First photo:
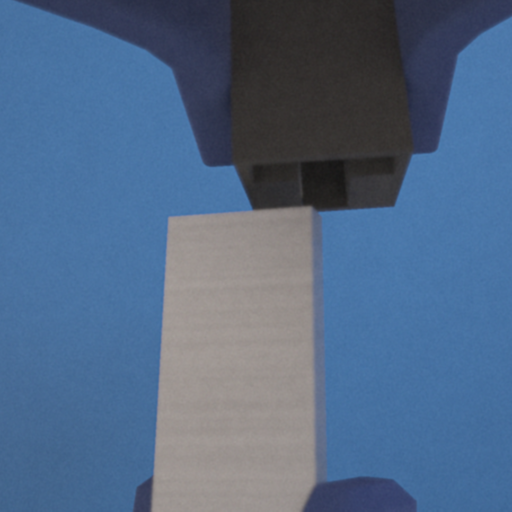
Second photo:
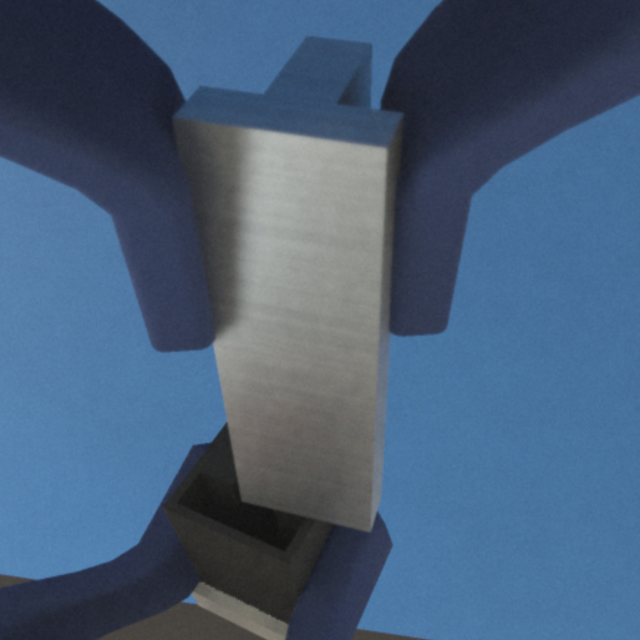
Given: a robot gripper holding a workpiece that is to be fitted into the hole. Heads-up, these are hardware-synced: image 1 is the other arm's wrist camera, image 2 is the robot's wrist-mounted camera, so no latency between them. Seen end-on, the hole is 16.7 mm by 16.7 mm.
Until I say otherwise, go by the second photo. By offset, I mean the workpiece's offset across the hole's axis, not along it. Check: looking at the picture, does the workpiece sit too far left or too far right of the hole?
Too far right

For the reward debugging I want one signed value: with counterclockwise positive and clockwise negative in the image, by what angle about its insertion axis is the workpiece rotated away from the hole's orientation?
12°

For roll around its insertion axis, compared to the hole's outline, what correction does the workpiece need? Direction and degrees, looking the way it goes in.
Clockwise 12°

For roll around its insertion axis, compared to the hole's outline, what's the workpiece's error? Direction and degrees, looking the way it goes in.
Counterclockwise 12°

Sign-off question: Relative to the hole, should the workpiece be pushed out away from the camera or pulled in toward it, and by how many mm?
Out away from the camera, 2.9 mm

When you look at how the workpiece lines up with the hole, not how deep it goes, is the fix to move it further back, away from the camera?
Yes

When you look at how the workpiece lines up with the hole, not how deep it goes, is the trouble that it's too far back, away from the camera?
No

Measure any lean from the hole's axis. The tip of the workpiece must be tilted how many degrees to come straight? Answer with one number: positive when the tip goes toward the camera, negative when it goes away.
-2°

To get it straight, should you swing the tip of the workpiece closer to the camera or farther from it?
farther

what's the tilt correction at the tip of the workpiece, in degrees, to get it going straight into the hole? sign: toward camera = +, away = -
-2°

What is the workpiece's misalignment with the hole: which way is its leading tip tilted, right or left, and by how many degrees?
Left, 5 degrees

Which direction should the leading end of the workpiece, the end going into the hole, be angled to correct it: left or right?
right

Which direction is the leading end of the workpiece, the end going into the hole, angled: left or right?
left
